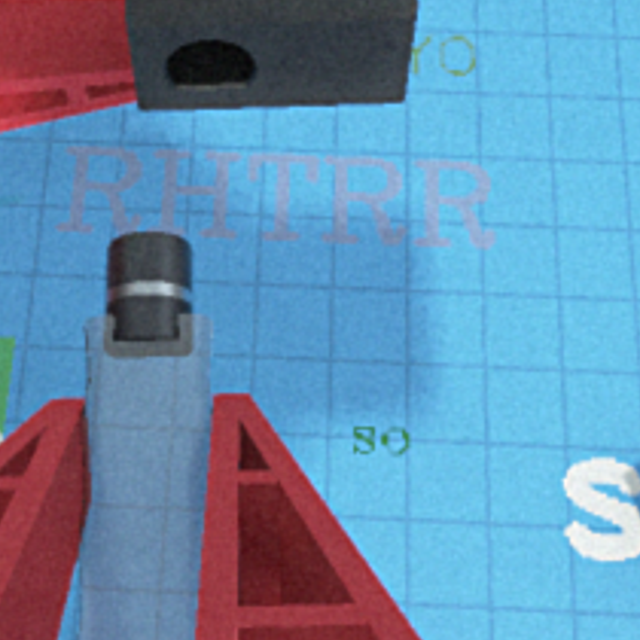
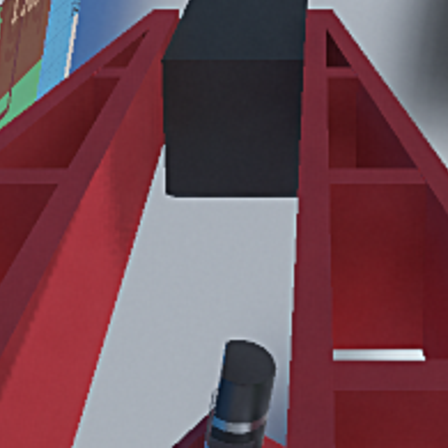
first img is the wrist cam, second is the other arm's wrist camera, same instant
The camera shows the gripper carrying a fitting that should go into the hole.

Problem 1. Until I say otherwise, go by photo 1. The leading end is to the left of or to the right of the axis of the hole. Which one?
left
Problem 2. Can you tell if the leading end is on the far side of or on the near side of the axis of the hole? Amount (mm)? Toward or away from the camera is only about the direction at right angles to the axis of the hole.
near side, 0.1 mm
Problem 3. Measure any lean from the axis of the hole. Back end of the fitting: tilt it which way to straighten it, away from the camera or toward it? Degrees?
Toward the camera, 9.9°
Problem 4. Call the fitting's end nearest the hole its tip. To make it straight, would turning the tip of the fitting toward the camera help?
No
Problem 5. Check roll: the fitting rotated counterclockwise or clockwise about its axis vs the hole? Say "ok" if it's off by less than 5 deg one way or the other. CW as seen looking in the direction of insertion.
ok
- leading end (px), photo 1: [149, 246]
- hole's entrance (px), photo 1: [210, 70]
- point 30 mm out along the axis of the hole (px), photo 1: [213, 271]
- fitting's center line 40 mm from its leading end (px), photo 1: [146, 603]
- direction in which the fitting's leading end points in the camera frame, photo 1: [-0.02, -0.92, 0.39]
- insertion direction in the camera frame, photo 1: [-0.03, -0.84, 0.55]
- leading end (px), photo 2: [242, 361]
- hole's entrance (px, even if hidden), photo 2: [240, 167]
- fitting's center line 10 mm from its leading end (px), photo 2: [232, 421]
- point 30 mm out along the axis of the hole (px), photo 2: [243, 348]
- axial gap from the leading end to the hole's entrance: 26.6 mm
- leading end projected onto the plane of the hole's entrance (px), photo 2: [239, 192]
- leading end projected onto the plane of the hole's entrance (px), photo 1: [152, 69]
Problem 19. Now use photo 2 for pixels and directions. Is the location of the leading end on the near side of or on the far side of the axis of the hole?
near side
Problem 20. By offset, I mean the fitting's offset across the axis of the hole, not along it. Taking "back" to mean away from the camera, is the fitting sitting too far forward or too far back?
too far forward
